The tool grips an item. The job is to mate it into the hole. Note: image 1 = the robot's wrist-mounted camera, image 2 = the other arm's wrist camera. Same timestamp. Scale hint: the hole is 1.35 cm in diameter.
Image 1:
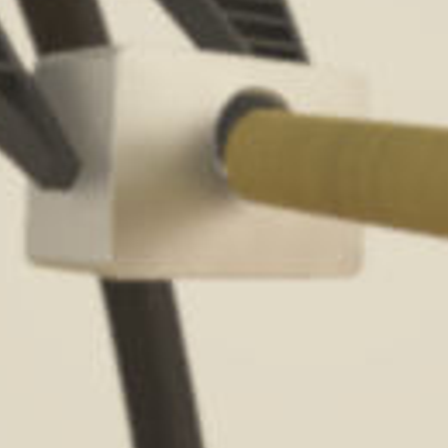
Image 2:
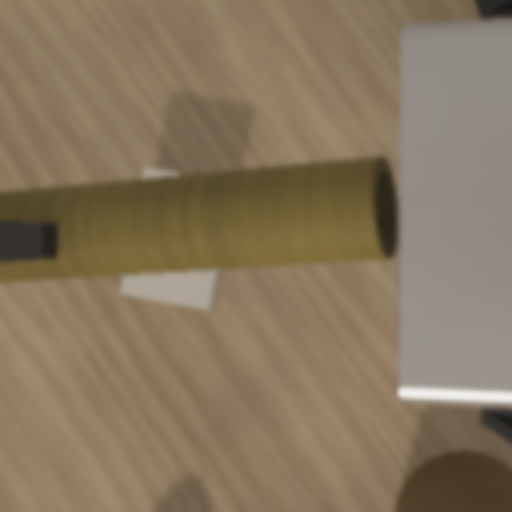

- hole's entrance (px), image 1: [257, 138]
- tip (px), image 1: [261, 157]
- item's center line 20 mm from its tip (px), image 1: [361, 171]
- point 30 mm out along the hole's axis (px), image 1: [398, 133]
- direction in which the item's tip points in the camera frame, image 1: [-0.67, -0.10, 0.74]
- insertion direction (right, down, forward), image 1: [-0.62, 0.00, 0.79]
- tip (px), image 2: [386, 207]
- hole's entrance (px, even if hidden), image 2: [411, 220]
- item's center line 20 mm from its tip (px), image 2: [241, 218]
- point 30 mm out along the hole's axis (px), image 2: [182, 219]
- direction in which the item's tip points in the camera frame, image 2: [0.94, -0.07, -0.32]
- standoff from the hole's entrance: 3.5 mm
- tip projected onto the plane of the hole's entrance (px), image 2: [414, 207]
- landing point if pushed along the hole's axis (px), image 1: [247, 157]
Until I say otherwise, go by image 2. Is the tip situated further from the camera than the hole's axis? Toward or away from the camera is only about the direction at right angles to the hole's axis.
yes
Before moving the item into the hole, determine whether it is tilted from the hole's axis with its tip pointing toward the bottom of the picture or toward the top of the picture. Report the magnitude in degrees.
4.4 deg up
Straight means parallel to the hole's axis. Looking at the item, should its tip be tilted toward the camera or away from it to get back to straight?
away
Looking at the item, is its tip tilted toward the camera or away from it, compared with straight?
toward
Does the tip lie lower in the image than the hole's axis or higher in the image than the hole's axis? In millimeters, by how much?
1.6 mm higher
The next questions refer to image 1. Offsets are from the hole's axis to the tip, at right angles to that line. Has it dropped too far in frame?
Yes
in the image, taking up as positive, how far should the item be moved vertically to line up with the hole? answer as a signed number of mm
+2.6 mm
